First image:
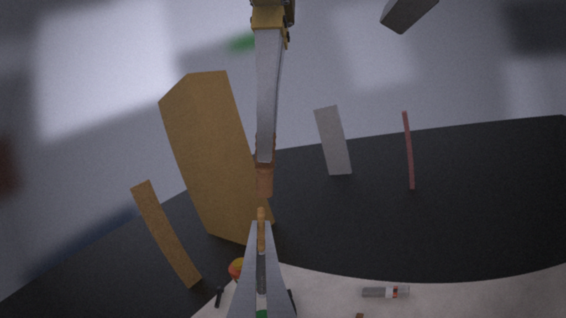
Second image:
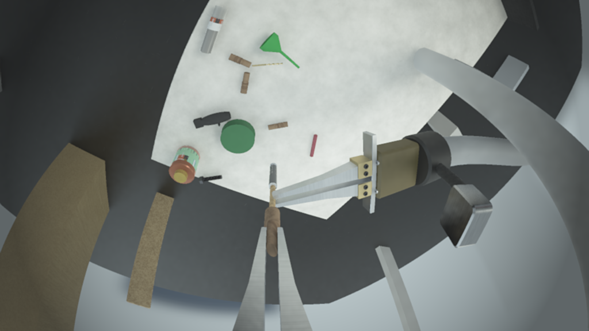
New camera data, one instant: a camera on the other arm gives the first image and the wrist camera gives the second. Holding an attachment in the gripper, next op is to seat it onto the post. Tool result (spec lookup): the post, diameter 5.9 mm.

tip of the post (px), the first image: [261, 207]
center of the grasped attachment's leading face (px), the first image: [264, 195]
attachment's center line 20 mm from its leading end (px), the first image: [264, 169]
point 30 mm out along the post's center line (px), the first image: [261, 169]
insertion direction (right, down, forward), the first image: [-0.04, 0.98, 0.19]
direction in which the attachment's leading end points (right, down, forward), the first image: [-0.04, 0.98, 0.19]
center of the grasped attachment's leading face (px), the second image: [272, 212]
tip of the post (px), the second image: [272, 207]
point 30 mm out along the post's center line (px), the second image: [271, 228]
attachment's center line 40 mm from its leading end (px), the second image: [271, 244]
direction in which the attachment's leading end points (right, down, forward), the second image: [-0.08, -0.37, 0.92]
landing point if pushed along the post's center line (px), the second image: [272, 205]
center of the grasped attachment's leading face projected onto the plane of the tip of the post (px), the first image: [264, 208]

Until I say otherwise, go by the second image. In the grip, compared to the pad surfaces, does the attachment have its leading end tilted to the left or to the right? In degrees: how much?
0.0°

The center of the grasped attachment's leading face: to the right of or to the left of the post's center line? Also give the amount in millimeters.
0 mm

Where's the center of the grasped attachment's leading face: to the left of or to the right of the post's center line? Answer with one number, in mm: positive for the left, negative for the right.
0

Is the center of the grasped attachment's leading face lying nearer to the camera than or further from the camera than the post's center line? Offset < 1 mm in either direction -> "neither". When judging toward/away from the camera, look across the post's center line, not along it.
nearer
